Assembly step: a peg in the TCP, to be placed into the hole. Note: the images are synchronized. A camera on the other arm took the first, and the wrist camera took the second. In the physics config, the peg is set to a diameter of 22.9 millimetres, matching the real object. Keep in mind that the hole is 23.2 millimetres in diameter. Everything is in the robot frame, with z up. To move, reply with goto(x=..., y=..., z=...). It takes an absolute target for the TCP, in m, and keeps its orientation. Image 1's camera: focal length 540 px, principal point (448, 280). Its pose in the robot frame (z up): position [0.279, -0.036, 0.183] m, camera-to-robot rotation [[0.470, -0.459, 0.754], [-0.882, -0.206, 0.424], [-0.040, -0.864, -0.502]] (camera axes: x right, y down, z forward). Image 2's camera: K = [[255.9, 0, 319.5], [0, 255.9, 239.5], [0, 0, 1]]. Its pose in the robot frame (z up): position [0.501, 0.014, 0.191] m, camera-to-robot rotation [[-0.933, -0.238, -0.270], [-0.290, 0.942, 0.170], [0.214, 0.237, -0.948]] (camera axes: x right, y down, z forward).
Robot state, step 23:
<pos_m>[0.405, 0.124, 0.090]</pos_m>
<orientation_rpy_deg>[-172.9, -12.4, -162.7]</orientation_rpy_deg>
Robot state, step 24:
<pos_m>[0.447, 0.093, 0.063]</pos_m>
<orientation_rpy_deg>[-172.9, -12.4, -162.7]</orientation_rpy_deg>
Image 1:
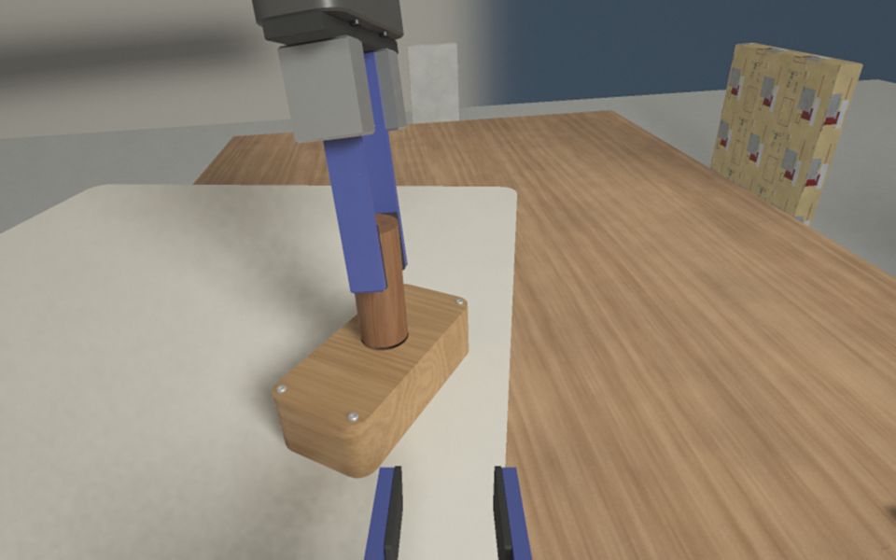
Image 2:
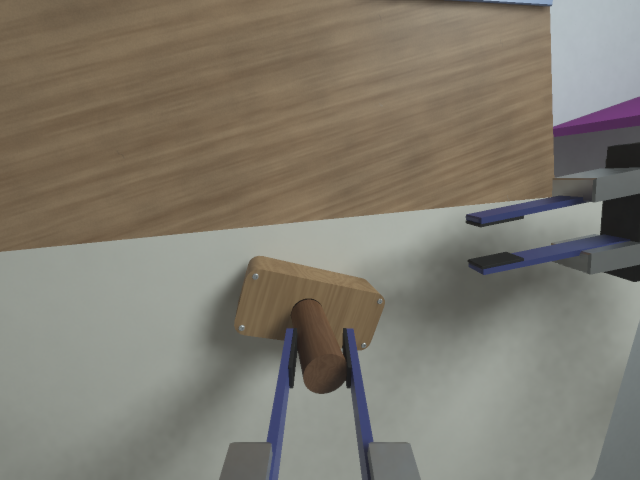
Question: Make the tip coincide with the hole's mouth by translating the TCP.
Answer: goto(x=0.447, y=0.093, z=0.061)
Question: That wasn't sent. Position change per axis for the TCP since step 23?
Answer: [0.042, -0.031, -0.027]
